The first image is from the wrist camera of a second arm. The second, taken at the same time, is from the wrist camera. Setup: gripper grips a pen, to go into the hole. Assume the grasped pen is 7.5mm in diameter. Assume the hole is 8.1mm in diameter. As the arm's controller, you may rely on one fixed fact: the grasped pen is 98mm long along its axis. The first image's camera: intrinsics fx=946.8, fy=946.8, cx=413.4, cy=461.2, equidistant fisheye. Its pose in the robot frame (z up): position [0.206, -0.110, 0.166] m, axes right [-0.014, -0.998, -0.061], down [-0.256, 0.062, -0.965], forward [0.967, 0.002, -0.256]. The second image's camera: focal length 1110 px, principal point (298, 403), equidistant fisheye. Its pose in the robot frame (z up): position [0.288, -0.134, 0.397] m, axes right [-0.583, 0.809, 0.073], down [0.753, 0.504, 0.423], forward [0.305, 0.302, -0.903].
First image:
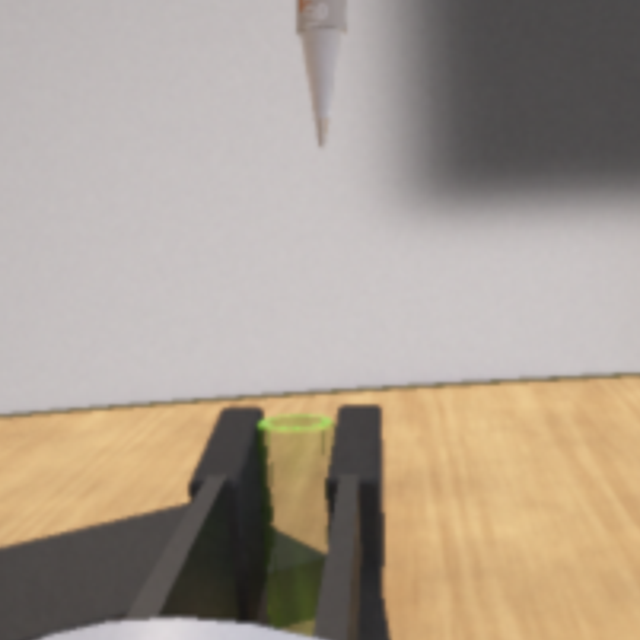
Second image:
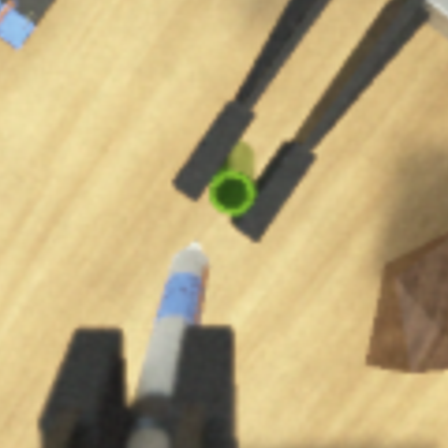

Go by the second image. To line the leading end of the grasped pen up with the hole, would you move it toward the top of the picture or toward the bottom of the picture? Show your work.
Leading end at (195, 242), hole at (231, 193)
Gap along the axis ≈ 39.4 mm
Pushed straight in, it lands at (206, 199)
Its miss has a component of 5.6 px toward the bottom of the picture
Scale that way ≈ 4.04 px/mm
Offset = 5.6 / 4.04 = 1.4 mm
Final answer: Up
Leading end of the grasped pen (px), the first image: (322, 148)
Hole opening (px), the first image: (296, 421)
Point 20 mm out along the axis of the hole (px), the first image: (291, 283)
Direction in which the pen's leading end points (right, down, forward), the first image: [0.00, 0.97, 0.26]
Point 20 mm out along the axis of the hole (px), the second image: (228, 213)
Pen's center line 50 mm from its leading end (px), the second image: (178, 321)
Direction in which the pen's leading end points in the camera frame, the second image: [-0.03, -0.39, 0.92]
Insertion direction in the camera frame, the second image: [-0.03, -0.40, 0.92]
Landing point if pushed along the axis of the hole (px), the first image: (327, 414)
